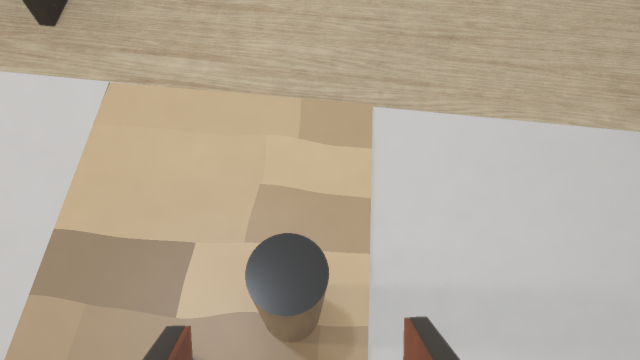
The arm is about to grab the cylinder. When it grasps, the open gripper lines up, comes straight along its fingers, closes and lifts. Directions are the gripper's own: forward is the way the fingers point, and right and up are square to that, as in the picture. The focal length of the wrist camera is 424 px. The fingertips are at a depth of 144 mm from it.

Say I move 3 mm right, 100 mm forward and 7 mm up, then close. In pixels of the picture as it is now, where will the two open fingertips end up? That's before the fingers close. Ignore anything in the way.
(239, 247) and (364, 243)

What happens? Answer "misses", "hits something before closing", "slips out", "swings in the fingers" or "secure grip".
secure grip

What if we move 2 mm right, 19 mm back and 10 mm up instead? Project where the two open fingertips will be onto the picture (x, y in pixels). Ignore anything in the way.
(183, 359) and (428, 349)

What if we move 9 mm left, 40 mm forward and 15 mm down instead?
(196, 337) and (360, 330)

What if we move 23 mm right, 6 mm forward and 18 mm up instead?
(261, 296) and (463, 289)

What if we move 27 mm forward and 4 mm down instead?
(208, 327) and (385, 320)

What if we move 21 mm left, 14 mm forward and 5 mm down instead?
(144, 349) and (338, 342)

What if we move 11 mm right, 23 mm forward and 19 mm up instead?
(232, 276) and (416, 270)
